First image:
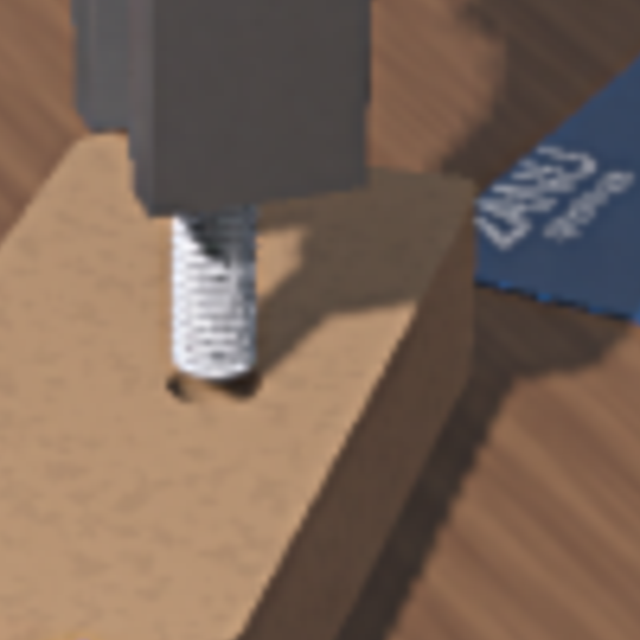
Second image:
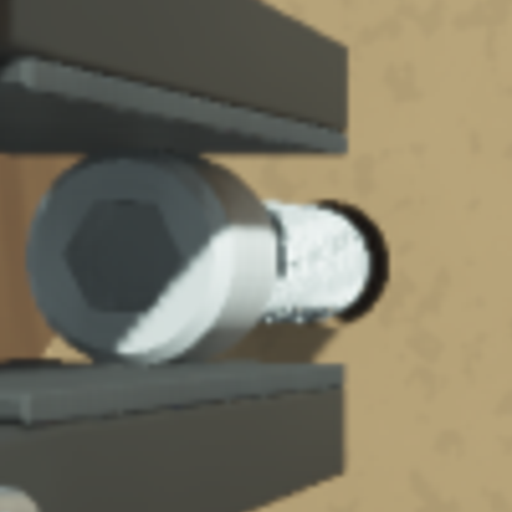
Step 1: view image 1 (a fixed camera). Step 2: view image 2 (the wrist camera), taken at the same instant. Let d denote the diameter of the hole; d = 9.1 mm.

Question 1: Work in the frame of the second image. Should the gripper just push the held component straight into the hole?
Yes. It's lined up and straight, so guide it straight in.

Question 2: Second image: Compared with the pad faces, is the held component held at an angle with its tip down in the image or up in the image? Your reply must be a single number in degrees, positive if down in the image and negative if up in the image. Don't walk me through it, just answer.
0
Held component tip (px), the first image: (214, 358)
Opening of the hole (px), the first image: (214, 384)
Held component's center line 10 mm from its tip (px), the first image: (215, 263)
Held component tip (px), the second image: (314, 264)
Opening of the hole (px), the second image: (328, 264)
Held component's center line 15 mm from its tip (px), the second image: (229, 261)
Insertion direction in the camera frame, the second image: [0.16, 0.00, 0.99]
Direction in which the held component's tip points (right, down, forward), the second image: [0.16, 0.00, 0.99]
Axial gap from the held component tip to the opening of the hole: 2.7 mm
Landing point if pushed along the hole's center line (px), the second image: (328, 265)
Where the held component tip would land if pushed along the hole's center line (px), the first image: (214, 384)

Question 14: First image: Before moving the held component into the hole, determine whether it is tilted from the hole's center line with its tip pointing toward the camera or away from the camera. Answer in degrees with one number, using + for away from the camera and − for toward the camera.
0

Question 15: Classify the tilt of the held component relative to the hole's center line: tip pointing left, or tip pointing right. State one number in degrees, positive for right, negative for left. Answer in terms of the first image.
0
